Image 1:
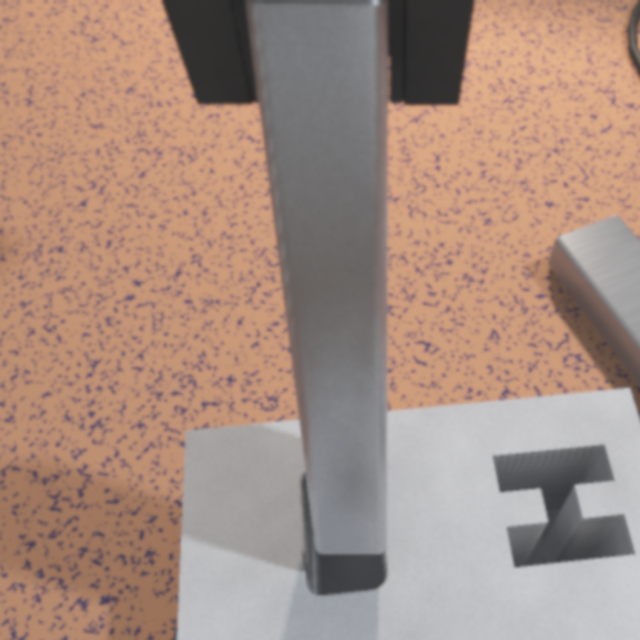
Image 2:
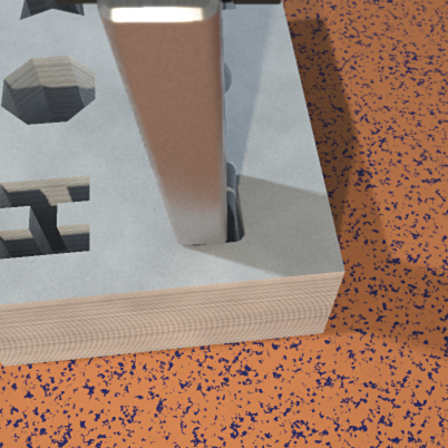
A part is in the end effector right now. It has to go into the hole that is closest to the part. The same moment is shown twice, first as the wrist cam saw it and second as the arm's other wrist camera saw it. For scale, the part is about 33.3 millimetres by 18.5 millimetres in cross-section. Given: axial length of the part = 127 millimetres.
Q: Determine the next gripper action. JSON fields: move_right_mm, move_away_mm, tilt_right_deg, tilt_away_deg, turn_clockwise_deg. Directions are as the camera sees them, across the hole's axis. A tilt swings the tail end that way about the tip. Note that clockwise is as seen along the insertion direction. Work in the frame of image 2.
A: {"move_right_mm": 3.5, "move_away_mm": 4.0, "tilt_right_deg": 2, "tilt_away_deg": 15, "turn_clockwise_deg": -6}
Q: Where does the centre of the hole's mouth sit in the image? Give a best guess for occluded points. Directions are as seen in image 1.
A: (342,526)
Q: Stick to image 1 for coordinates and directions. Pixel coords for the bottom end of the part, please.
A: (353,504)
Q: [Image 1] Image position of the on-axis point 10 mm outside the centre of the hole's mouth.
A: (339,513)
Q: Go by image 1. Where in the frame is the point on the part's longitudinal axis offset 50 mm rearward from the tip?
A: (345,365)
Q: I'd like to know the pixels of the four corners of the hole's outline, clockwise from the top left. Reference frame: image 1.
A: (300,470), (375,462), (388,587), (306,596)
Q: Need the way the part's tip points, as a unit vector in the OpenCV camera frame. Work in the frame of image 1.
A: [-0.02, 0.70, 0.71]
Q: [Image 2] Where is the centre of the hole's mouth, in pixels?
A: (210,201)
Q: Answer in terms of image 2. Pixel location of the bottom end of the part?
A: (201,200)
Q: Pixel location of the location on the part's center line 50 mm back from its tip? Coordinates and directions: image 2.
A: (192,139)
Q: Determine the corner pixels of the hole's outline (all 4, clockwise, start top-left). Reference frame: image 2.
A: (178,165), (234,160), (245,239), (185,245)
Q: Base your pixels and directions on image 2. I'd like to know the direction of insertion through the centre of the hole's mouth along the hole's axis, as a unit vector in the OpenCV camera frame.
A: [-0.01, 0.48, 0.87]
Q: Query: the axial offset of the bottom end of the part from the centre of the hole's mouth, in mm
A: 6 mm
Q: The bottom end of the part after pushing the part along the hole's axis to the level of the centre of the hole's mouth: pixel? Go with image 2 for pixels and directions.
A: (202,210)
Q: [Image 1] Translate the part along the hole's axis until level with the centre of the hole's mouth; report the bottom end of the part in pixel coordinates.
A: (354,512)
